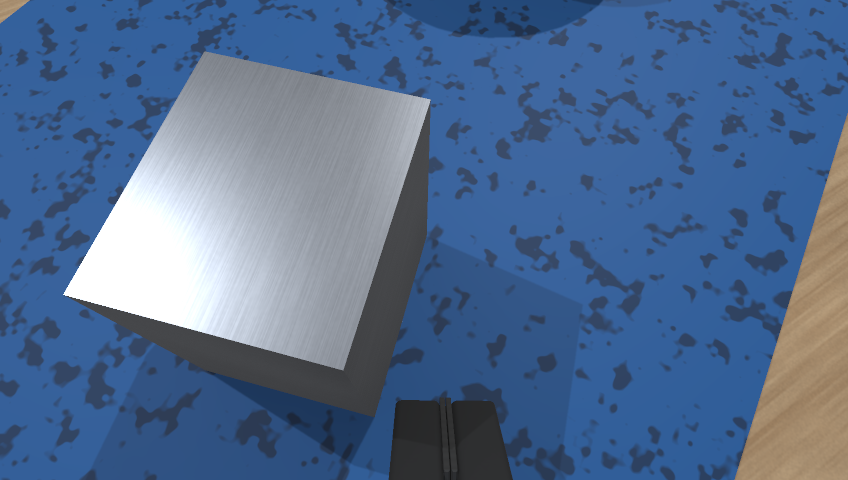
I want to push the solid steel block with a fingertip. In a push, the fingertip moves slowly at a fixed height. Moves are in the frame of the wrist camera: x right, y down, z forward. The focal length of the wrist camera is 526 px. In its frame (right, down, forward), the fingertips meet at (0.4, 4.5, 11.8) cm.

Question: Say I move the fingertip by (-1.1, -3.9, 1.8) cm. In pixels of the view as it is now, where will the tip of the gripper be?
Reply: (399, 262)

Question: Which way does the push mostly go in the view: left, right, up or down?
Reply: up

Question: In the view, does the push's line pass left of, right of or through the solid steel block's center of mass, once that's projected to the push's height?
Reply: Right of it

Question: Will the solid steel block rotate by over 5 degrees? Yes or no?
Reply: Yes
